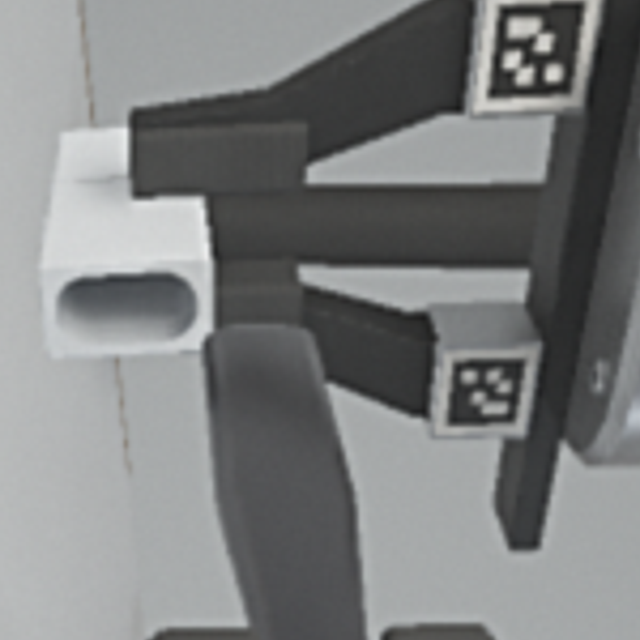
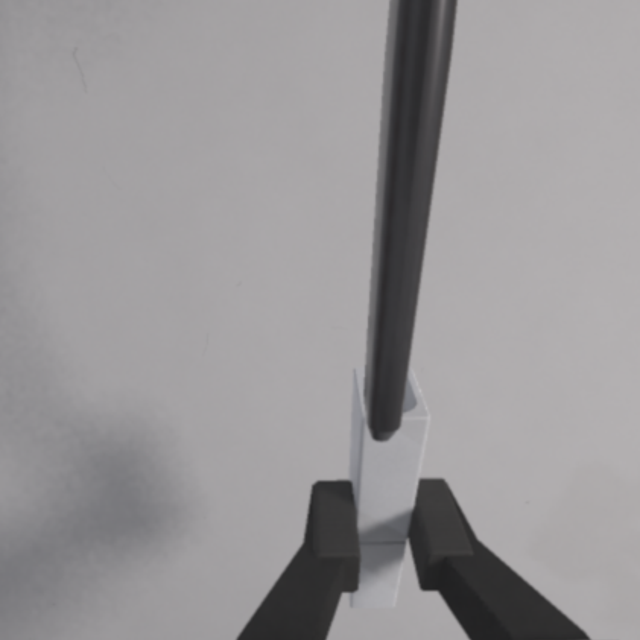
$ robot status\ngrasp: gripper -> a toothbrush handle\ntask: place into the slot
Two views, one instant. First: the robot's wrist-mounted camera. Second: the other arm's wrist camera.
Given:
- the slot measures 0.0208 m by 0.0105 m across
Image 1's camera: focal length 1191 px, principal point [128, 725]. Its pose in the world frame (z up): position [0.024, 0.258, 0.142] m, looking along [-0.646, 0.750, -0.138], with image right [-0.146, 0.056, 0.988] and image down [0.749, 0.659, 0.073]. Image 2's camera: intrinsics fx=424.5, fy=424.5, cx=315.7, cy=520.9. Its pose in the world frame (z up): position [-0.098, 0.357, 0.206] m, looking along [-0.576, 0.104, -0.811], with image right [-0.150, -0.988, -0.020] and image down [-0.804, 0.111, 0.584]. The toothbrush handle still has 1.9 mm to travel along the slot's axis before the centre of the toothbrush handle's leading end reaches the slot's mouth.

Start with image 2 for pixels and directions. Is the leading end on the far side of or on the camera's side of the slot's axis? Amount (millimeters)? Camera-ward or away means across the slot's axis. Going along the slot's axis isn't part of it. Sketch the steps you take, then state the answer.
Image 2: leading end at [379, 427], slot at [388, 389]
Image 1: leading end at [255, 336], slot at [126, 309]
Let g be the gap along the axis, d the offset away from image 2's camera, and s the offset to the right in image 2
s ≈ -1.1 mm
In image 2 it looks -6.8 mm out along the axis: 0.89 g + 0.45 d = -6.8
In image 1 it looks 18.6 mm across the axis (right is positive): -1.0 d + 0.09 s = 18.6
Solving: g = 1.8 mm, d = -18.7 mm
So: 18.7 mm to the camera's side
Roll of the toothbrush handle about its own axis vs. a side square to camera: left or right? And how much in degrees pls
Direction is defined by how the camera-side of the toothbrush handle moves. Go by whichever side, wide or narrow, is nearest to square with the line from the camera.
7° right
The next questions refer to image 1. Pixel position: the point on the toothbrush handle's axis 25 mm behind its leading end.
[269, 417]
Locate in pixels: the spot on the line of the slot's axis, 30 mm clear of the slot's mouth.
[124, 405]
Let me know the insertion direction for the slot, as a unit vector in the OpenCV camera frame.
[0.01, -0.66, 0.75]
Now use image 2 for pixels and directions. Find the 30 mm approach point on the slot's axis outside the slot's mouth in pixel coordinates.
[406, 225]
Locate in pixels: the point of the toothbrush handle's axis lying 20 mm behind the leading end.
[390, 313]
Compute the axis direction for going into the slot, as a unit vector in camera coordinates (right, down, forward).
[0.02, 0.72, 0.70]
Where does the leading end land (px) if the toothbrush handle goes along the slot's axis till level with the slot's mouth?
[378, 435]
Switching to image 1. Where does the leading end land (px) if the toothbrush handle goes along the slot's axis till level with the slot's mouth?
[254, 331]
